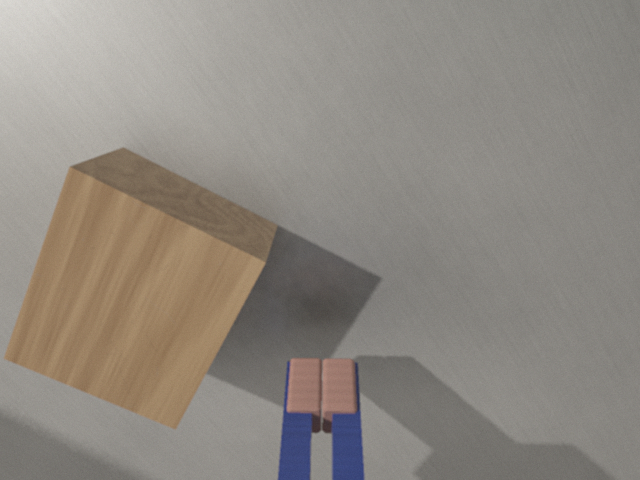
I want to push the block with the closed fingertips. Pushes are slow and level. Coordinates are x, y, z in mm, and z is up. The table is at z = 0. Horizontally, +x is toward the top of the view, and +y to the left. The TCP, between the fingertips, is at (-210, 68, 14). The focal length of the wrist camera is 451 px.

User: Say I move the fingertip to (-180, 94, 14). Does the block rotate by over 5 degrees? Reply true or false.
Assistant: true

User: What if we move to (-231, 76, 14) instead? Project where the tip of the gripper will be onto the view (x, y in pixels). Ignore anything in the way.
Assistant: (294, 432)

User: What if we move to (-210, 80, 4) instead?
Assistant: (280, 347)

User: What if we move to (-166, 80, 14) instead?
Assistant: (270, 212)

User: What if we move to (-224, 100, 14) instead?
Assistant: (207, 410)
